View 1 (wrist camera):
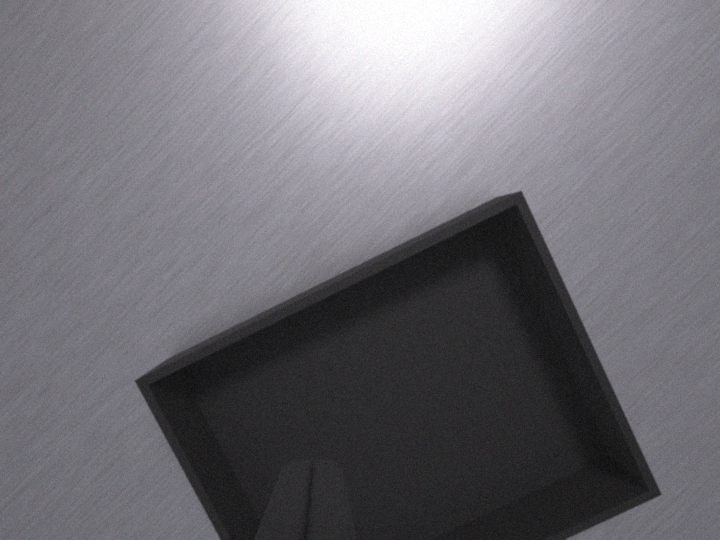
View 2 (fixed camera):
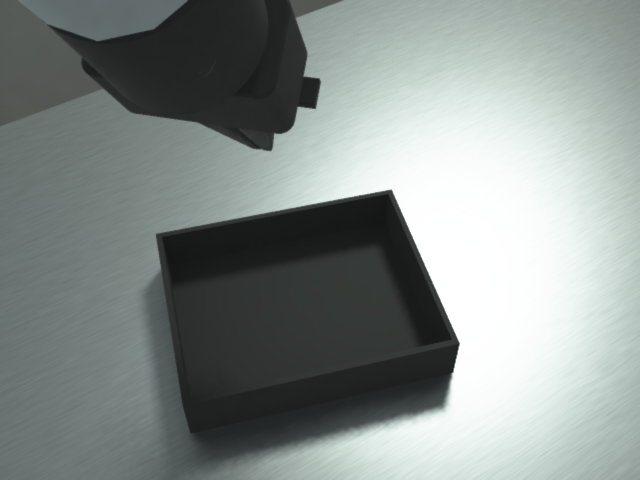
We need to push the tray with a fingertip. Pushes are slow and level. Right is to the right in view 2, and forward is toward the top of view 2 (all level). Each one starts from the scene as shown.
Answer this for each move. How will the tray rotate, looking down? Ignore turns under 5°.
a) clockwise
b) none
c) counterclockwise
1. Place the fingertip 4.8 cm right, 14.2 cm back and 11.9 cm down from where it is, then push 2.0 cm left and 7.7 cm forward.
b
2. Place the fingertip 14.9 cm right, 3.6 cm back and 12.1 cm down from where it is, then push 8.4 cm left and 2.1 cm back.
a
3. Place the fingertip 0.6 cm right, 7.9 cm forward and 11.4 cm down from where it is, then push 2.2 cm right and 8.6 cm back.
a
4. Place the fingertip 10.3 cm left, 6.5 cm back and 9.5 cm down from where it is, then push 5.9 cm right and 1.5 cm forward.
b
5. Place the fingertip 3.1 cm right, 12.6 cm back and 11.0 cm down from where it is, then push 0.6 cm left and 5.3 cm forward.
b
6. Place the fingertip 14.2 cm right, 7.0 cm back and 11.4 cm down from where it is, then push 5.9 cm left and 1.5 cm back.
a
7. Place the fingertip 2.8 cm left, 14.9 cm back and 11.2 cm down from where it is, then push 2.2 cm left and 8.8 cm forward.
a
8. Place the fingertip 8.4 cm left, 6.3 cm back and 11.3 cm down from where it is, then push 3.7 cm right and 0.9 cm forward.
b
